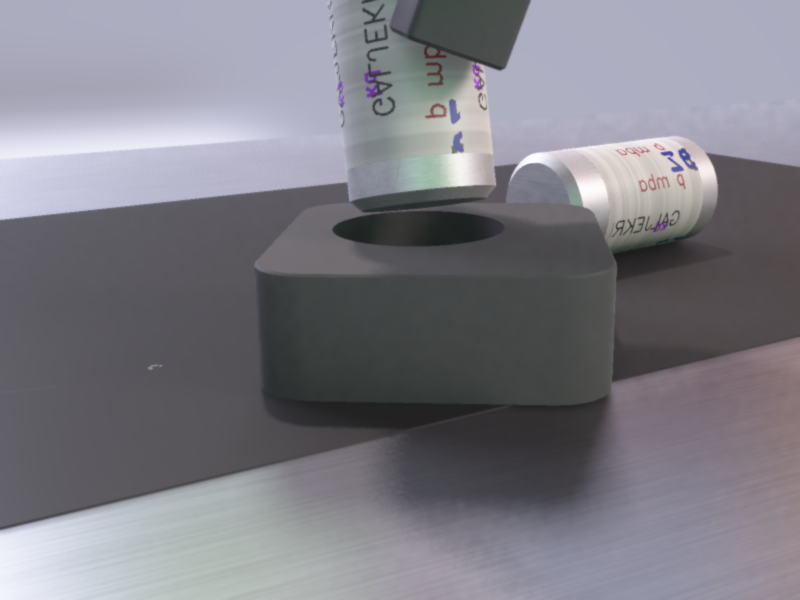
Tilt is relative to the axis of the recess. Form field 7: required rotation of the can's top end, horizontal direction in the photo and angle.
Right, 5°

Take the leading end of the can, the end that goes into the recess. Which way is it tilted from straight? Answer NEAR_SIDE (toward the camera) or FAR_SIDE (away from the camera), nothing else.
NEAR_SIDE

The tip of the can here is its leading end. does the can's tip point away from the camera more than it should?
no

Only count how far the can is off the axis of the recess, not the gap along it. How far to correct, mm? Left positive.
1.1 mm

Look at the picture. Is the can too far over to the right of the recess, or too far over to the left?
right

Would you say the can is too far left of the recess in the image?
No

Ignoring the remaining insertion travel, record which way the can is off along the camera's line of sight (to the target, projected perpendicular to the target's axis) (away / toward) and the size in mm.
Toward, 2.6 mm
